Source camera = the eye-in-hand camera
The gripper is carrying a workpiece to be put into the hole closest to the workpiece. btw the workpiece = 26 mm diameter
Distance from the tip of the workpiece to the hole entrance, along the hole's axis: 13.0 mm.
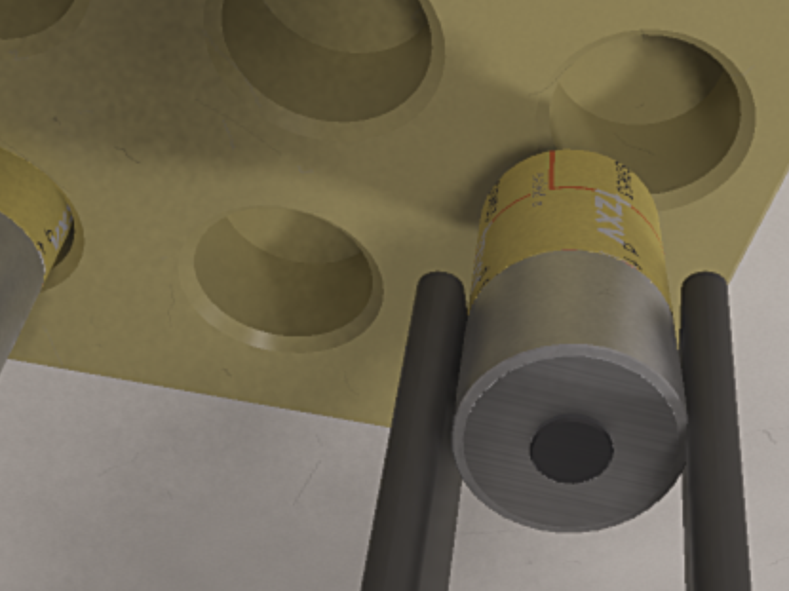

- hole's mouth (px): (645, 126)
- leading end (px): (569, 230)
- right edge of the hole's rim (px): (742, 123)
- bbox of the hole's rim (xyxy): [549, 42, 742, 202]
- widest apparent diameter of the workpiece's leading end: 179 px
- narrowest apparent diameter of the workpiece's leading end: 158 px
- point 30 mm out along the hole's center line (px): (656, 261)
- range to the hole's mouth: 17.6 cm
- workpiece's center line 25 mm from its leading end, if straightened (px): (570, 355)
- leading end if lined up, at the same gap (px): (650, 180)
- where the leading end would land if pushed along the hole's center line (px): (569, 176)
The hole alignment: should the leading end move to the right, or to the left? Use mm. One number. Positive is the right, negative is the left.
11.7
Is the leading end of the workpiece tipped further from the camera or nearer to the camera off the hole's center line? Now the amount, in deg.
12° further
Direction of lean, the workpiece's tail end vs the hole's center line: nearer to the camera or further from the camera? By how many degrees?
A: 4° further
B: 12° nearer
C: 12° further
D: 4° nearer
B
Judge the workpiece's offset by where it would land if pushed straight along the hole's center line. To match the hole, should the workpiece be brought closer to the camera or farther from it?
Closer
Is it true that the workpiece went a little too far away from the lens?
Yes
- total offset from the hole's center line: 14.5 mm
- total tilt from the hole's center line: 12°
